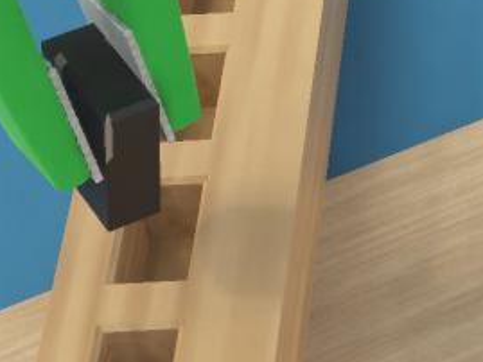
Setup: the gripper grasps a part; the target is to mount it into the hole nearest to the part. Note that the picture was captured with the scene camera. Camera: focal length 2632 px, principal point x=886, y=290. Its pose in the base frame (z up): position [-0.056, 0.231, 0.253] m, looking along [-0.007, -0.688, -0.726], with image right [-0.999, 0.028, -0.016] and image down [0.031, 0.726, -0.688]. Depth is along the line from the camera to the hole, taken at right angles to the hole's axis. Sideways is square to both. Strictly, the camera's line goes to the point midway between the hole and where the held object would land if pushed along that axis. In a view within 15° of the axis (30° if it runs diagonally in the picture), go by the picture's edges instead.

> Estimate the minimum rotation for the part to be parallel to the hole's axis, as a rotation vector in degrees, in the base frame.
[4, 12, 0]
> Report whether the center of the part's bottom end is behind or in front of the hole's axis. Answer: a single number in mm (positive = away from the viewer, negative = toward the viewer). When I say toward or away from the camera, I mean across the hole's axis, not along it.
-0.8
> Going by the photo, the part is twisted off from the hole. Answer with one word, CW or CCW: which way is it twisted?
CCW
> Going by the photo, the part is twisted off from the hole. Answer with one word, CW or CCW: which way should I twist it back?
CW
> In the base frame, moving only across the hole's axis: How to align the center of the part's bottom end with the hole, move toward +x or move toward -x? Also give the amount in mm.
-x, 4.0 mm
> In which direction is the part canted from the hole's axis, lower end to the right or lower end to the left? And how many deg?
left, 10.0 degrees
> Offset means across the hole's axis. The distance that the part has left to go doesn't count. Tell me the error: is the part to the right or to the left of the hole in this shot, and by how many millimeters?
To the left, 4.7 millimeters
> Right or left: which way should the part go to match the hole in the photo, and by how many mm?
Right, 4.7 mm
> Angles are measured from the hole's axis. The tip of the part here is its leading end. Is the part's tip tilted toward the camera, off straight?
No.
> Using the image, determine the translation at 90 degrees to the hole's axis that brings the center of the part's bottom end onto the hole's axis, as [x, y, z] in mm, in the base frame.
[-4.0, -2.5, 0.0]
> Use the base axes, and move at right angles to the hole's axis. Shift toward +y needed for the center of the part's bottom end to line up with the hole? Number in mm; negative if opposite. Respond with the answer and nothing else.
-2.5
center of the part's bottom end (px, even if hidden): x=104, y=184
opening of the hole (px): x=157, y=228
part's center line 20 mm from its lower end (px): x=100, y=75
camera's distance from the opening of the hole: 35.2 cm
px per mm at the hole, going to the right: 8.0
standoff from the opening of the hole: 10.5 mm
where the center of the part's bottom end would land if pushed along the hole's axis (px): x=123, y=243
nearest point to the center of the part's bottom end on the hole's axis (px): x=139, y=170
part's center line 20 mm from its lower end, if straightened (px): x=65, y=65
